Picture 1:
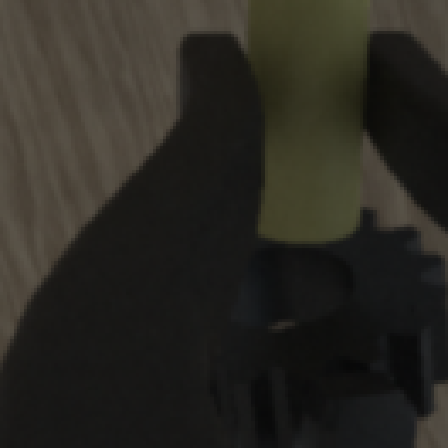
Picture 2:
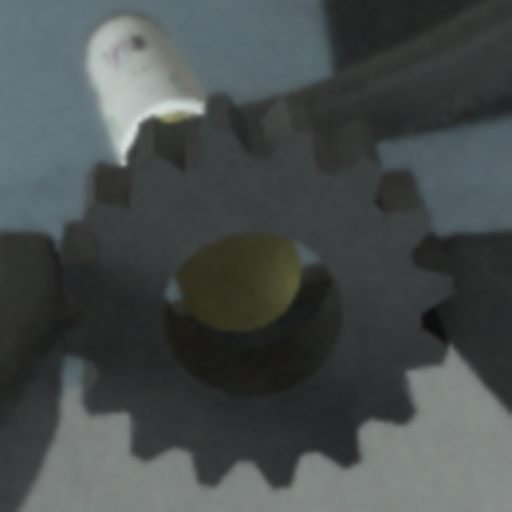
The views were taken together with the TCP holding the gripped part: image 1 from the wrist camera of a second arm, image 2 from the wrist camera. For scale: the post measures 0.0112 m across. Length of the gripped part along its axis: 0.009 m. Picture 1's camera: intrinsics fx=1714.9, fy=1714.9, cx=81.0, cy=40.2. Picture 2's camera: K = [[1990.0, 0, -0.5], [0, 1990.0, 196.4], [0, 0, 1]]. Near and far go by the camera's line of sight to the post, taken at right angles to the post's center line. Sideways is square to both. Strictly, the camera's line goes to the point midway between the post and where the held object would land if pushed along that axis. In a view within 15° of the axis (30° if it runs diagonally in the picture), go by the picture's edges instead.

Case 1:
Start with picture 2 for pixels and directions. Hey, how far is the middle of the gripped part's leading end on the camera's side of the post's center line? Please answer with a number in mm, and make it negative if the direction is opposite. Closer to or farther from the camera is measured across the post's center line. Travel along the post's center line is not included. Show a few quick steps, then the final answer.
Picture 2: leading end at (246, 269), post at (238, 270)
Picture 1: leading end at (280, 284), post at (300, 219)
Let g be the gap along the axis, d the offset away from picture 2's camera, and s the offset to the right in picture 2
s ≈ 0.7 mm
In picture 2 it looks 0.2 mm out along the axis: 0.27 g + 0.96 d - 0.01 s = 0.2
In picture 1 it looks 6.4 mm out along the axis: 0.92 g + 0.04 d + 0.39 s = 6.4
Solving: g = 6.7 mm, d = -1.7 mm
Answer: 1.7
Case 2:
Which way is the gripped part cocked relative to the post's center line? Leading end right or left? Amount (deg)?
8° right
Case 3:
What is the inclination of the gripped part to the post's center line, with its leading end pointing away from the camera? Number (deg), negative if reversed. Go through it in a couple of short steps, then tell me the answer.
Leading end at (246, 269)
10 mm back along its center line: (252, 318)
If it were straight, that would be at (262, 299)
The difference has a component of 13.6 px away from the camera
At about 11.97 px/mm, that's 13.6 / 11.97 = 1.1 mm
Its back end leans asin(1.1 / 10) = 6° that way, so its leading end points toward the camera
Answer: -6
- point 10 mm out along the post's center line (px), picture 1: (296, 313)
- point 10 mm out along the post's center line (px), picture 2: (252, 299)
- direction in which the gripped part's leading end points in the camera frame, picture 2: [0.07, -0.36, 0.93]
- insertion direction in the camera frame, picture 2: [0.00, -0.20, 0.98]
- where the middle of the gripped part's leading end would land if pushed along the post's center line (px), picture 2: (237, 251)
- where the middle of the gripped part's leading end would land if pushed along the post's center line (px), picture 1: (282, 220)
